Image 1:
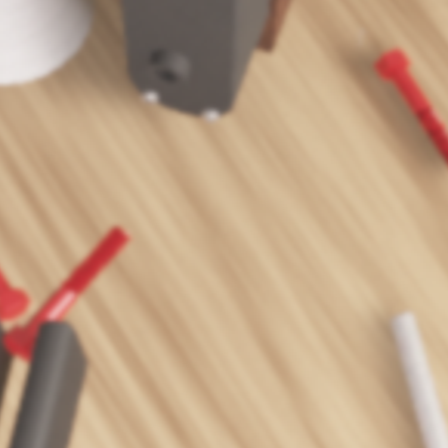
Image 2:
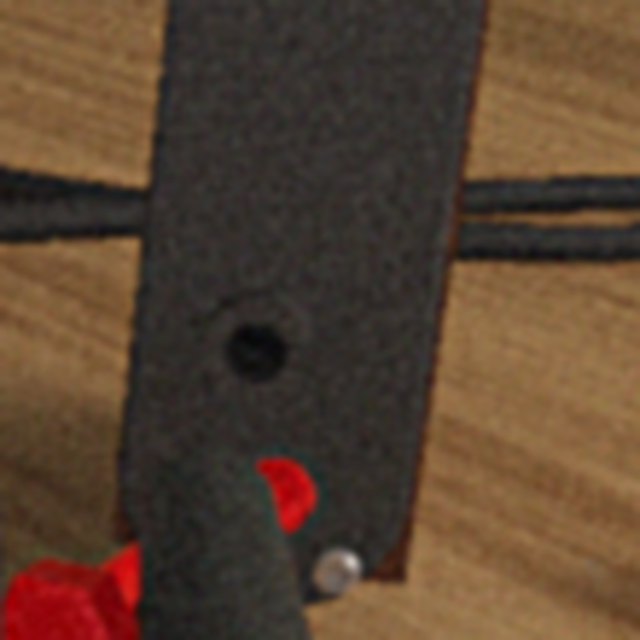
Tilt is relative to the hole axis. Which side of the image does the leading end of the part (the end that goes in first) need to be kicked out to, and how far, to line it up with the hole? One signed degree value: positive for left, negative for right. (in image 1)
20°

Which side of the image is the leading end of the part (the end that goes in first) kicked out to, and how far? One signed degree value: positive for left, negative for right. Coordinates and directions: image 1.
-20°

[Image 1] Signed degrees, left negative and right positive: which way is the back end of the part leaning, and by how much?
-20°

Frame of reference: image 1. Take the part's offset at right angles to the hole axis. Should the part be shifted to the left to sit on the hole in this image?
Yes

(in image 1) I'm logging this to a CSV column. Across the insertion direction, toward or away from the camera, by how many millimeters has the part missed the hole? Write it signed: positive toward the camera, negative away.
4

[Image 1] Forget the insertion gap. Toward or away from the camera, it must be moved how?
Away from the camera

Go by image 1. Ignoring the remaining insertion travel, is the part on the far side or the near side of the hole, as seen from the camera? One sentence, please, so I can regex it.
It is on the near side.
